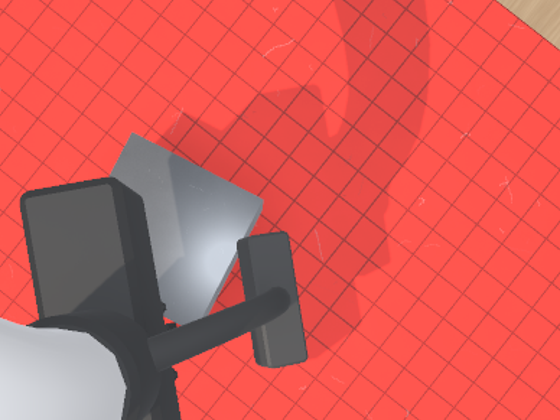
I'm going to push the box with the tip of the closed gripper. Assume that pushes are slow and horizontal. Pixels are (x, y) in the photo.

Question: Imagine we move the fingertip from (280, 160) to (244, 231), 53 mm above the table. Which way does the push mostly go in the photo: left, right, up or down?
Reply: down

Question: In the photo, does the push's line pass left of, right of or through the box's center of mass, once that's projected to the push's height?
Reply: Right of it

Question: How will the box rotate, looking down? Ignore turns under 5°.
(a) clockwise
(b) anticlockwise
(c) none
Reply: a
